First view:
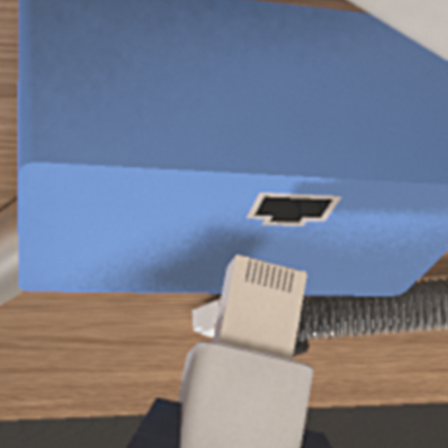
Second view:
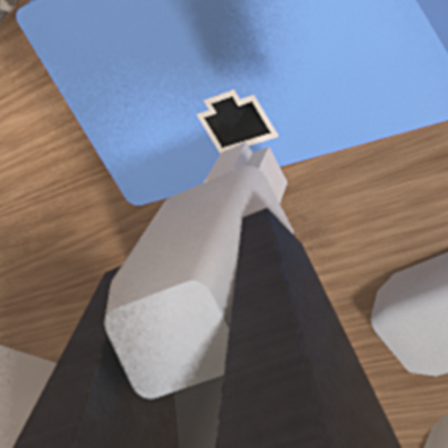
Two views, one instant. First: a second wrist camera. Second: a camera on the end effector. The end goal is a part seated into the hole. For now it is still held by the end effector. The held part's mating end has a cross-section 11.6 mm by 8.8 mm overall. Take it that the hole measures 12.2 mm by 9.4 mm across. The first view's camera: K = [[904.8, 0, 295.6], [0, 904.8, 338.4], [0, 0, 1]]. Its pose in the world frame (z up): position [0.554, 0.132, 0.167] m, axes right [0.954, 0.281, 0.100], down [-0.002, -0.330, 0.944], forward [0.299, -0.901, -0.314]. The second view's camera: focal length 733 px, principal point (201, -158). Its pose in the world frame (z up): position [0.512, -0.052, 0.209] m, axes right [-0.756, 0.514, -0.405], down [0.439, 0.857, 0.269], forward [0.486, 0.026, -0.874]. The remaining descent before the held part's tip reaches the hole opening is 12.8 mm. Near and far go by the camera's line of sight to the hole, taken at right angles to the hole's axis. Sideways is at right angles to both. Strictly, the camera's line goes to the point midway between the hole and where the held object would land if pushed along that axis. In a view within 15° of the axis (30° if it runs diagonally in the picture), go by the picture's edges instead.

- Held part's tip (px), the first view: (267, 268)
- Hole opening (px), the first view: (293, 207)
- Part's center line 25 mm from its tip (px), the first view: (237, 421)
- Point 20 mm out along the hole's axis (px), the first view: (305, 318)
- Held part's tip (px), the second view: (249, 175)
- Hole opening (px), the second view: (236, 125)
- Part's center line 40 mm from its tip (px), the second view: (175, 330)
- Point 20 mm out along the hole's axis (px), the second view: (193, 197)
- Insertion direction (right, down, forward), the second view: [0.40, -0.27, 0.87]
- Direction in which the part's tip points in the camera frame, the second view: [0.28, -0.03, 0.96]
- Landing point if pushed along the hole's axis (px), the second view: (272, 130)
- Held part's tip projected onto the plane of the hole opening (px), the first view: (260, 196)

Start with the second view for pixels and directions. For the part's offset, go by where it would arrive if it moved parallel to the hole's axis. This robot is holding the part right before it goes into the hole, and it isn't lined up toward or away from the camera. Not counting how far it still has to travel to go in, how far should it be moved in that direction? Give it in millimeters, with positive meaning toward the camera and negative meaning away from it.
-4 mm

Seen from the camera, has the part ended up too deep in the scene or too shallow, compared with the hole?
Too shallow

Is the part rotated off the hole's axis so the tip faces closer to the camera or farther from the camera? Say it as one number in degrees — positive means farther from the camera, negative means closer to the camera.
16

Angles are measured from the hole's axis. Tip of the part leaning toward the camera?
No

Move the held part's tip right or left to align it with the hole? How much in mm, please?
Left, 6 mm

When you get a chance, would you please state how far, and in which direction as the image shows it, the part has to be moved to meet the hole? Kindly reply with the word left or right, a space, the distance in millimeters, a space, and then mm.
left 6 mm

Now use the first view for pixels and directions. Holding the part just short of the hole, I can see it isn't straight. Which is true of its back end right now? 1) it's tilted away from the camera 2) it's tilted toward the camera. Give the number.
1
